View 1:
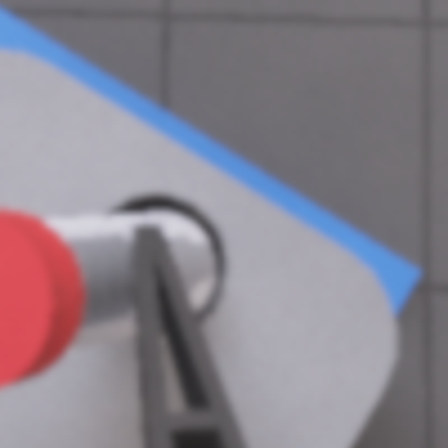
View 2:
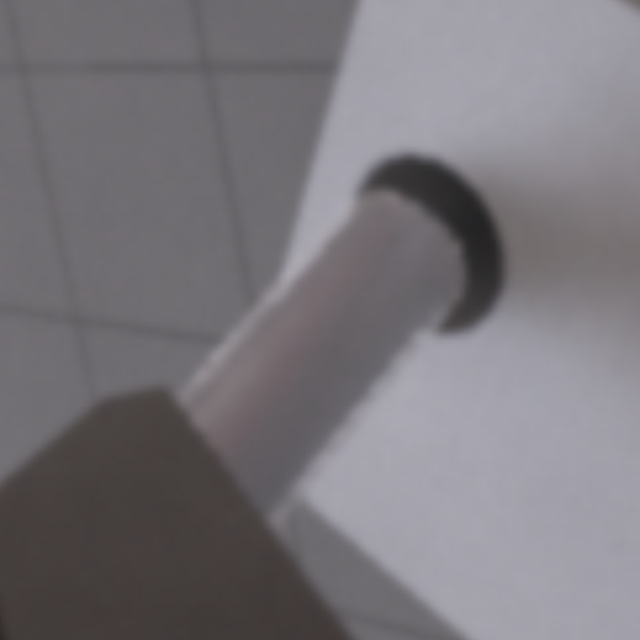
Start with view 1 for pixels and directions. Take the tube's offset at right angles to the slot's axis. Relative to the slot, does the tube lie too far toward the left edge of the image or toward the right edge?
It lies too far toward the right edge.
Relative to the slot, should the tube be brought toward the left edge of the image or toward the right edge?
It should be brought toward the left edge.
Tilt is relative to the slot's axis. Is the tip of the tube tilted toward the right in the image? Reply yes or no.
yes
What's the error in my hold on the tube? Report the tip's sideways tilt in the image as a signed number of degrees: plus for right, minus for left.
21°
